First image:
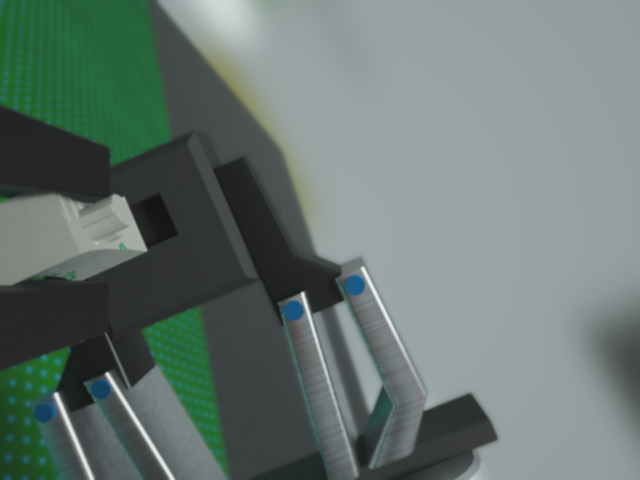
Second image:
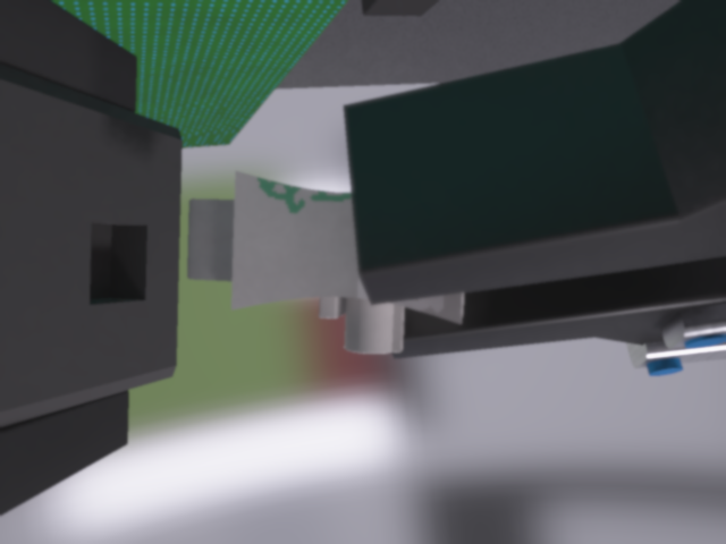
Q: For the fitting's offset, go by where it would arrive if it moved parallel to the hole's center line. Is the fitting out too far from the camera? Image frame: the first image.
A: Yes
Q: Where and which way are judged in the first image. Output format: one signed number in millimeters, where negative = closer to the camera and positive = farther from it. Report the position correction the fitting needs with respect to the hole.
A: -3.0
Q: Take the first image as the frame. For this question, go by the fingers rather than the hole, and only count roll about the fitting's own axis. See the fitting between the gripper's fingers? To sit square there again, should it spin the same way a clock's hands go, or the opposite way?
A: It should spin the same way as a clock's hands, by 24°.
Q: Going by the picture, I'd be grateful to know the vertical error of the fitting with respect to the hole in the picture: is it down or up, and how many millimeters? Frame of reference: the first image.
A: Down, 1.7 mm
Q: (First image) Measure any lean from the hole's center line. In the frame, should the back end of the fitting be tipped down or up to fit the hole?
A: down
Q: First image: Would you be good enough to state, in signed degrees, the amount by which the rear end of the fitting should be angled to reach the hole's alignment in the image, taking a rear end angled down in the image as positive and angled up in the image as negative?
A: +7°
